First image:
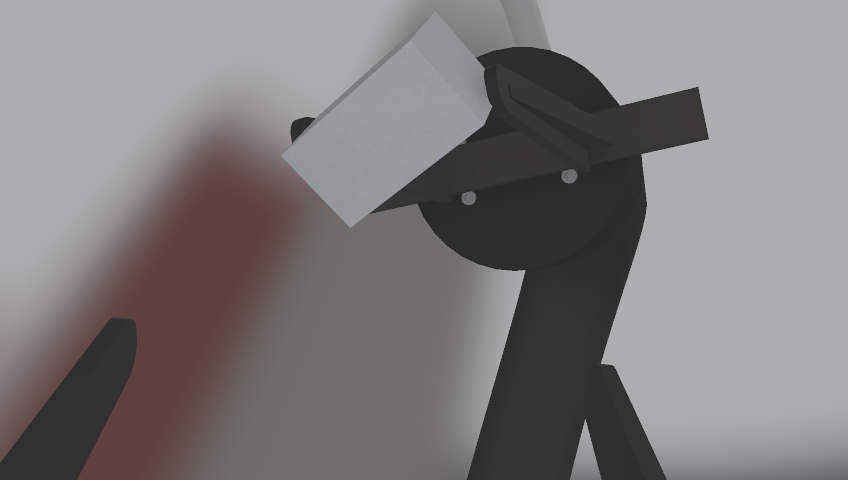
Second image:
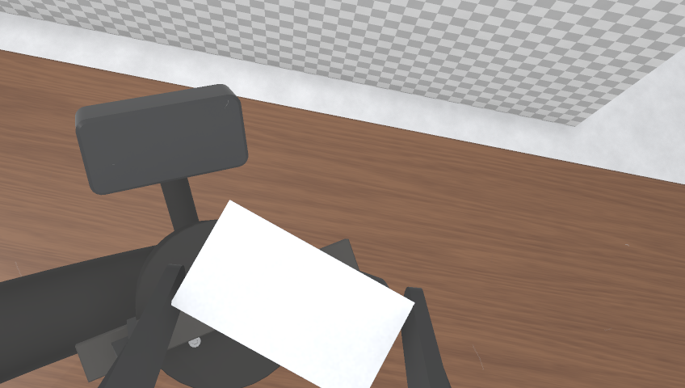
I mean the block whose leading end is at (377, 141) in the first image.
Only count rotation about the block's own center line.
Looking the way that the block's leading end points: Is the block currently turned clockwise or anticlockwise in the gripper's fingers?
Clockwise

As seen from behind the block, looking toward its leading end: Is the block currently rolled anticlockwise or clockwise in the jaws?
Clockwise

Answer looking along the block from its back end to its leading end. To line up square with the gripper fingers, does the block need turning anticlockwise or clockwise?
Anticlockwise
